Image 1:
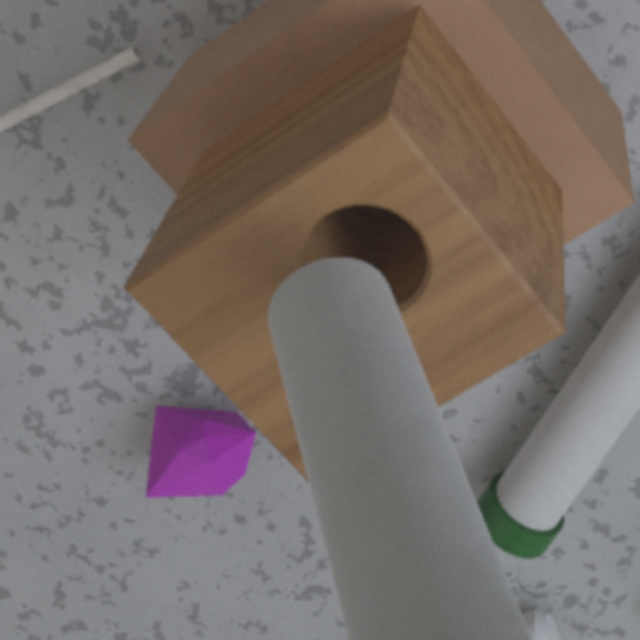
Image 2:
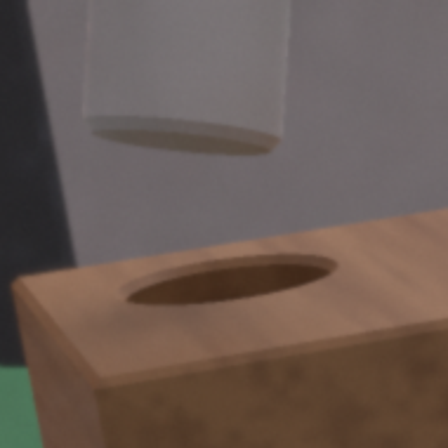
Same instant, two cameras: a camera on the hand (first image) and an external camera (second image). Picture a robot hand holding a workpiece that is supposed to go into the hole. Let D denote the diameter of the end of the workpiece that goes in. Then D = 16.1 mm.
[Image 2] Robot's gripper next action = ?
Swing the workpiece's tail end 13 degrees left and 15 degrees towards the camera, pivoting on its leading end. Move the workpiece 2 mm right and 2 mm away from the camera. Then push it straight in.

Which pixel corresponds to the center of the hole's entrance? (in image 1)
[364, 262]

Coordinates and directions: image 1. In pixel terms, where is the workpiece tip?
[329, 305]

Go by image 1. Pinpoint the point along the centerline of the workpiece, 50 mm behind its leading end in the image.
[425, 596]

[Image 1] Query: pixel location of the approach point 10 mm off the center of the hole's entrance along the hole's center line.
[354, 300]

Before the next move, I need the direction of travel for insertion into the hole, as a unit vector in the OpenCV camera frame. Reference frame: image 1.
[0.00, -0.40, 0.92]

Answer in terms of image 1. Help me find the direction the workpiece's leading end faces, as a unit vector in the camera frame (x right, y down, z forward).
[-0.33, -0.46, 0.83]

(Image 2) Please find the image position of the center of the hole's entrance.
[227, 278]

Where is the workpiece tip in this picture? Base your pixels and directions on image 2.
[181, 142]

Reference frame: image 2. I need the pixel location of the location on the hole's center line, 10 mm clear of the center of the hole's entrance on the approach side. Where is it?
[207, 161]

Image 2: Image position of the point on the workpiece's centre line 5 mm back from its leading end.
[185, 81]

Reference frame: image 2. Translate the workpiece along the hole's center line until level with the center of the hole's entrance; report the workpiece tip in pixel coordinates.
[207, 287]

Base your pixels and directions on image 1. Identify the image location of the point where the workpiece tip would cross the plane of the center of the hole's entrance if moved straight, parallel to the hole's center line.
[342, 259]
